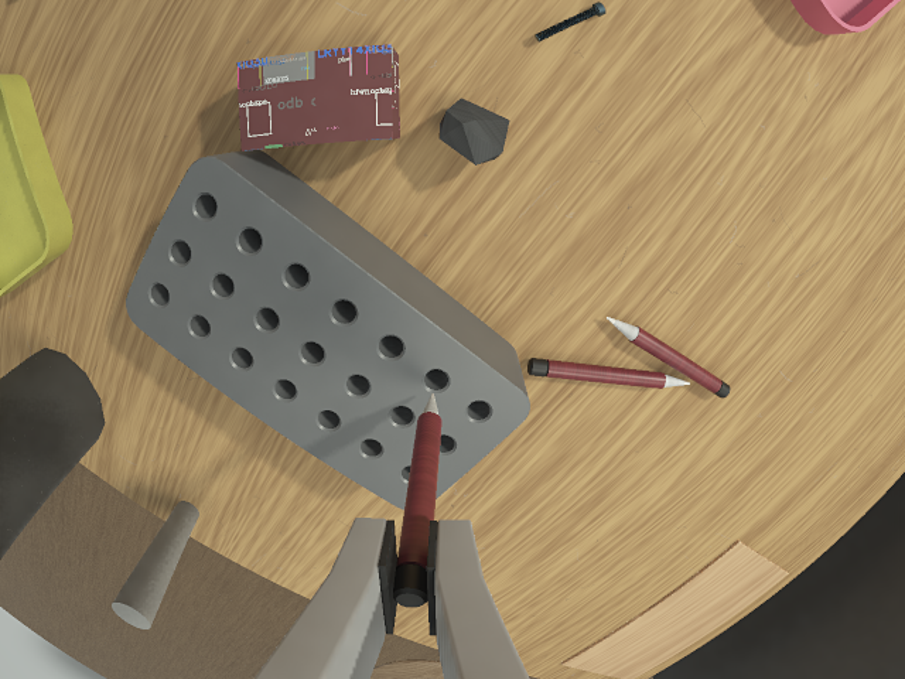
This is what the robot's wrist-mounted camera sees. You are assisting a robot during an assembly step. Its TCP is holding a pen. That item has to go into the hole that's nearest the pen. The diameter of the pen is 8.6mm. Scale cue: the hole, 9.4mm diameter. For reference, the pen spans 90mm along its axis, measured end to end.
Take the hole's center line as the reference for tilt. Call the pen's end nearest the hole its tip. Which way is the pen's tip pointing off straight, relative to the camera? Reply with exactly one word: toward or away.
toward

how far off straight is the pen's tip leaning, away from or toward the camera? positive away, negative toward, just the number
-2°

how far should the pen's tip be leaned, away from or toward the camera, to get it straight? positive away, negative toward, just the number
+2°

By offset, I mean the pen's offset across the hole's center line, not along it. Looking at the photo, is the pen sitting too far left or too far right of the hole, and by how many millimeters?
Too far left, 0.9 mm

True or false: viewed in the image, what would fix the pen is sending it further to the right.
True

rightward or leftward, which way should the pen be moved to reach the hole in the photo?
rightward

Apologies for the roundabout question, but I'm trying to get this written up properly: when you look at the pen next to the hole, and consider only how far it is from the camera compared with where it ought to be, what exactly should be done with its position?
Move it closer to the camera

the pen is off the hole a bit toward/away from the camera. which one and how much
away, 2.3 mm

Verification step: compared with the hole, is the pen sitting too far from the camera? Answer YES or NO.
YES
